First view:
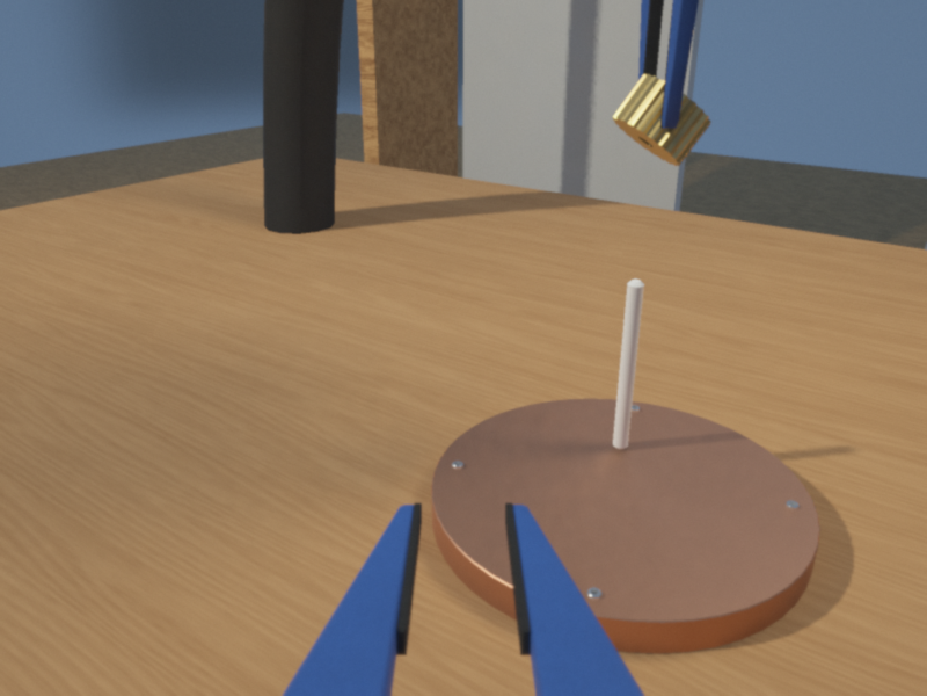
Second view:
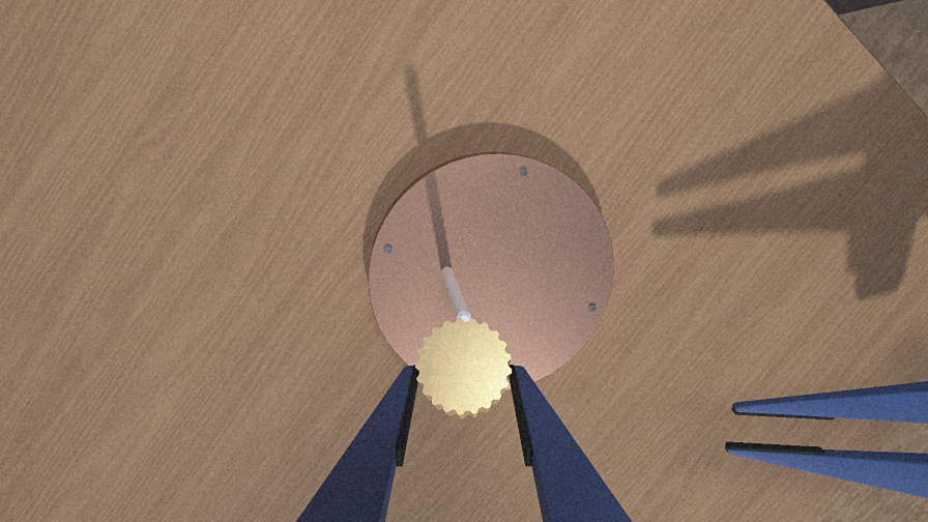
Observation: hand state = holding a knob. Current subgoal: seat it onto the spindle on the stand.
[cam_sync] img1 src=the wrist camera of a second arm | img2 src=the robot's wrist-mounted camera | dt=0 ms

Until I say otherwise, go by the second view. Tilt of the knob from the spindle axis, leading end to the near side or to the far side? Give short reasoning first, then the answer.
Leading end at x=464, y=373
10 mm back along its center line: x=463, y=368
If it were straight, that would be at x=469, y=389
The difference has a component of 18.6 px to the near side
At about 3.12 px/mm, that's 18.6 / 3.12 = 6.0 mm
Its tail end leans asin(6.0 / 10) = 37° that way, so its leading end points to the far side
Final answer: Far side
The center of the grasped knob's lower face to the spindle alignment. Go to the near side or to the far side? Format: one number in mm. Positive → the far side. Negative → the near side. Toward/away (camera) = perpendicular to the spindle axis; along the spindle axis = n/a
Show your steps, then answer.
The second view: leading end at x=464, y=373, spindle at x=464, y=318
The first view: leading end at x=645, y=141, spindle at x=636, y=280
Let g be the gap along the axis, d the offset away from the second view's camera, and s the offset to the right in the second view
s ≈ -5.8 mm
In the second view it looks 15.5 mm out along the axis: 0.39 g + 0.92 d + 0.03 s = 15.5
In the first view it looks 44.7 mm out along the axis: 0.95 g - 0.17 d - 0.28 s = 44.7
Solving: g = 45.0 mm, d = -2.0 mm
Final answer: 2.0
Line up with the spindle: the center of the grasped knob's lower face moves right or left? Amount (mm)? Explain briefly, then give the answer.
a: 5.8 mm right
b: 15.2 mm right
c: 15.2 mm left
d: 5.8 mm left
Leading end at x=464, y=373, spindle at x=464, y=318
Gap along the axis ≈ 45.1 mm
Pushed straight on, it lands at x=448, y=318
Its miss has a component of 14.9 px left
Scale that way ≈ 2.58 px/mm
Offset = 14.9 / 2.58 = 5.8 mm
Final answer: a
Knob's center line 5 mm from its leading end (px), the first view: x=655, y=128
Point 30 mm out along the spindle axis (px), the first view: x=644, y=192
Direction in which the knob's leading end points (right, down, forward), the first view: [-0.58, 0.79, 0.19]
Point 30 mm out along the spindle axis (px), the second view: x=476, y=351
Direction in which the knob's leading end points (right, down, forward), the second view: [0.02, 0.35, 0.94]
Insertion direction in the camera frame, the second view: [-0.14, -0.26, 0.96]
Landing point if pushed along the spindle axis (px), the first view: x=632, y=274
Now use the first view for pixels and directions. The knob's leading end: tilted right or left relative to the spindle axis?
Left
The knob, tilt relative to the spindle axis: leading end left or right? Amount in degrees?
Left, 32°
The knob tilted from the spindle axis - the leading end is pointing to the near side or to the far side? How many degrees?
Near side, 19°
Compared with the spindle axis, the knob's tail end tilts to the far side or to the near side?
Far side
